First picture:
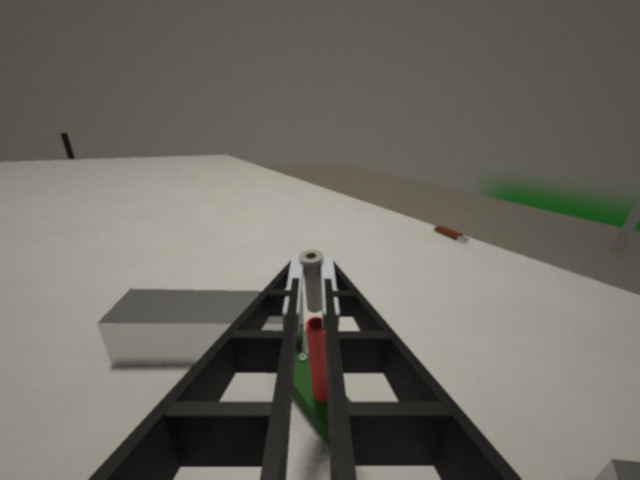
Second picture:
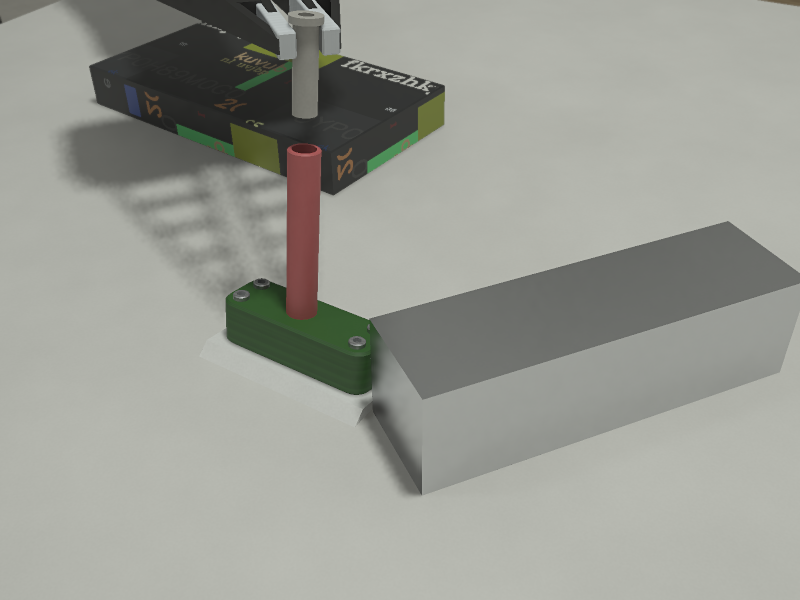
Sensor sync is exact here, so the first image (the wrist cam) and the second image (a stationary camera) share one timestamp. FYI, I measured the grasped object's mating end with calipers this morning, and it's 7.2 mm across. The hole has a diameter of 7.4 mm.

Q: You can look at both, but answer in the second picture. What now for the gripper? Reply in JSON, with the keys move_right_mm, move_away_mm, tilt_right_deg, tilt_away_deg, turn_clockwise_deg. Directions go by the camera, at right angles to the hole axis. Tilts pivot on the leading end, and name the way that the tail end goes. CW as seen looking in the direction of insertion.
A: {"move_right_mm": 0.1, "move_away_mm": 0.0, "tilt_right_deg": 0, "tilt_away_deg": 0, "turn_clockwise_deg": 0}
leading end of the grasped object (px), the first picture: (314, 307)
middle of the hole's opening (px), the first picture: (315, 323)
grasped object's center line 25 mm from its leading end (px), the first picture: (311, 260)
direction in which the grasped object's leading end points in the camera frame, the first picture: [0.05, 0.87, 0.50]
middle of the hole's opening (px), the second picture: (304, 148)
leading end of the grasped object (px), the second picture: (304, 114)
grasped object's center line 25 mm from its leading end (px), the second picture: (306, 23)
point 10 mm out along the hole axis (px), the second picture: (304, 115)
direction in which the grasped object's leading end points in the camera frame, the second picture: [-0.07, 0.87, 0.50]
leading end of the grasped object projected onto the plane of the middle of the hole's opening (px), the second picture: (304, 148)
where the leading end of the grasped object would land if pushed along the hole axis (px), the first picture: (316, 323)
